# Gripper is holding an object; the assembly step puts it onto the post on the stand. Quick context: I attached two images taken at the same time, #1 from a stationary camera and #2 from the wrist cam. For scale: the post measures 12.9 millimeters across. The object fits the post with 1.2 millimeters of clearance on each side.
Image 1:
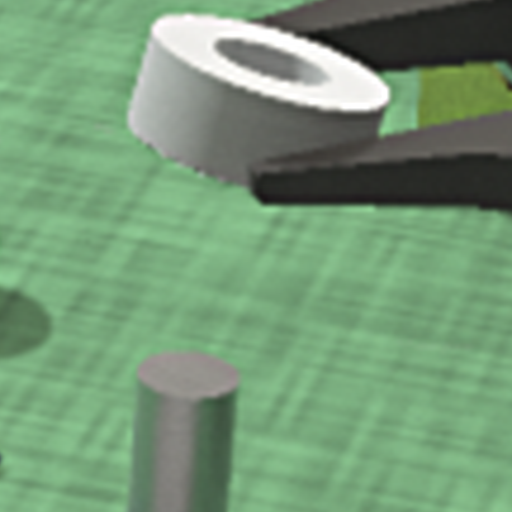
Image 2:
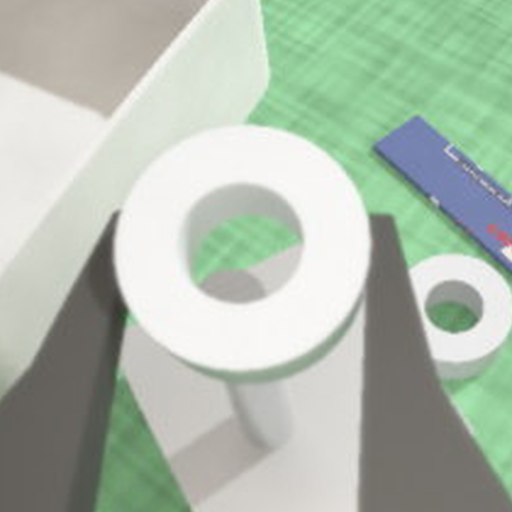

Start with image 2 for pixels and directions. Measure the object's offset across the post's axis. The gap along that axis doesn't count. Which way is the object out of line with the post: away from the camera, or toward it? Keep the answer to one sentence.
It is out of line toward the camera.
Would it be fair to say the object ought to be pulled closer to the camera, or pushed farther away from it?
pushed
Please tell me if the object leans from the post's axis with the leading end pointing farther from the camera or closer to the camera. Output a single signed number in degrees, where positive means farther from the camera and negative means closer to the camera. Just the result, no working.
13.4
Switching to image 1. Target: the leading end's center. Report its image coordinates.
(244, 153)
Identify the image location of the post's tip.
(188, 374)
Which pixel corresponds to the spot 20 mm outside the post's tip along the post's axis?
(201, 227)
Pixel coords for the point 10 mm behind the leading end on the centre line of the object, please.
(266, 77)
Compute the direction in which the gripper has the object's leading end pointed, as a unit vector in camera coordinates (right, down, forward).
[-0.28, 0.90, 0.34]
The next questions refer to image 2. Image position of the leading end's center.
(250, 270)
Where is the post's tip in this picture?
(228, 303)
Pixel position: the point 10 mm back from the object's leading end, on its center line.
(242, 247)
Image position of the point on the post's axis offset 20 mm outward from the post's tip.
(207, 239)
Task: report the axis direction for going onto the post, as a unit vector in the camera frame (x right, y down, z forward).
[0.01, 0.59, 0.81]
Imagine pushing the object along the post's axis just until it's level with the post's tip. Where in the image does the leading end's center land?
(271, 350)
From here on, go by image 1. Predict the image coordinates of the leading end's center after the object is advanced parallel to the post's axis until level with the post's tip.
(227, 341)
